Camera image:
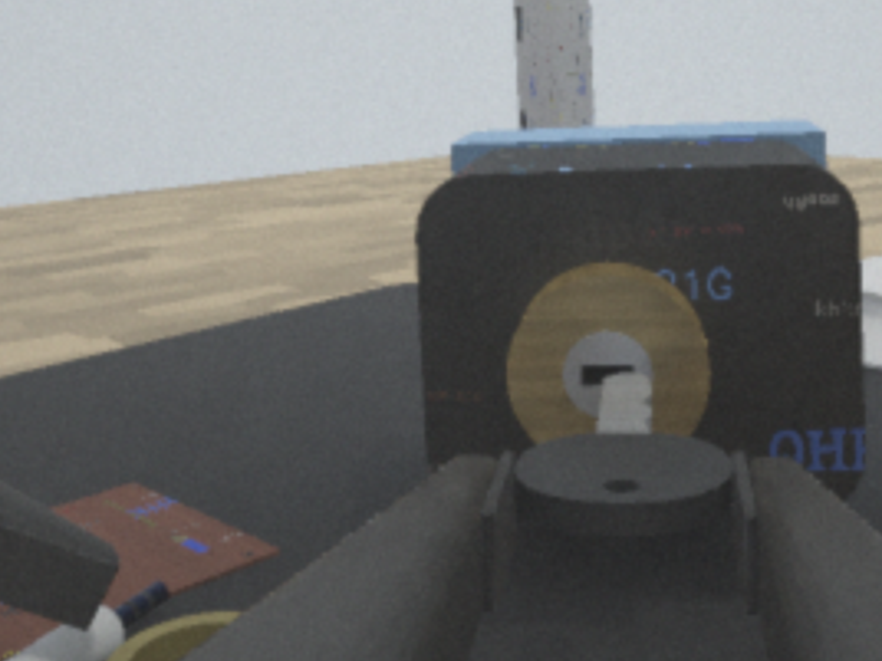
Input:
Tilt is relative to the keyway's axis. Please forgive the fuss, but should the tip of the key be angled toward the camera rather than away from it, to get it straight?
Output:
Yes
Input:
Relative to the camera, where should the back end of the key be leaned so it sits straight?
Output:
Away from the camera
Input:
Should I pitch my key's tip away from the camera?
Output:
No.
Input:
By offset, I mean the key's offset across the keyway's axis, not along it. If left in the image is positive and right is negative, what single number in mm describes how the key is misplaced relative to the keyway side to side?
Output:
-3 mm
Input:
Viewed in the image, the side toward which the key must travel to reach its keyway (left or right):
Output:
Left
